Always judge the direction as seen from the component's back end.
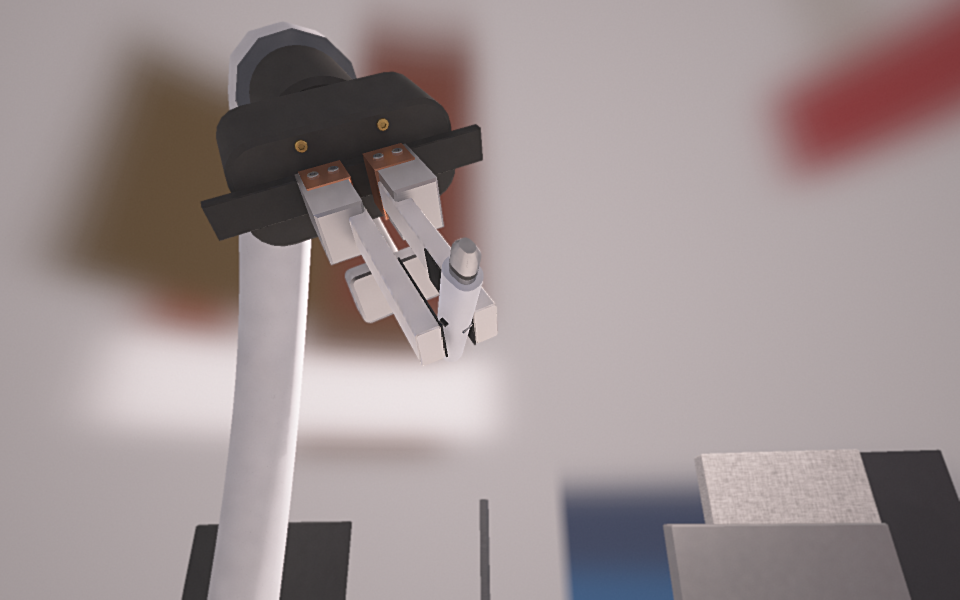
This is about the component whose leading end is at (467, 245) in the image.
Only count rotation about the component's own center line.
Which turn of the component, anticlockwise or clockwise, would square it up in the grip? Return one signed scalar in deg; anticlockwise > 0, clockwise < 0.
20

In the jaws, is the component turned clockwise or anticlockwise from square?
Clockwise
